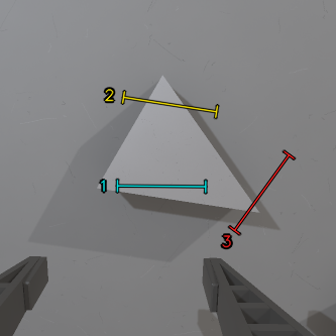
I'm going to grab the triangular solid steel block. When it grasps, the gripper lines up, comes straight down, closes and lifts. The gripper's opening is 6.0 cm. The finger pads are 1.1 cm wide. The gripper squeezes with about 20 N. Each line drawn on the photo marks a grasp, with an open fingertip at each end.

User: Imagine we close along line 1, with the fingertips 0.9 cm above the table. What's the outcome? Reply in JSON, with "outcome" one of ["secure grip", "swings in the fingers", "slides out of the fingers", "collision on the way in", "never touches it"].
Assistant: {"outcome": "collision on the way in"}
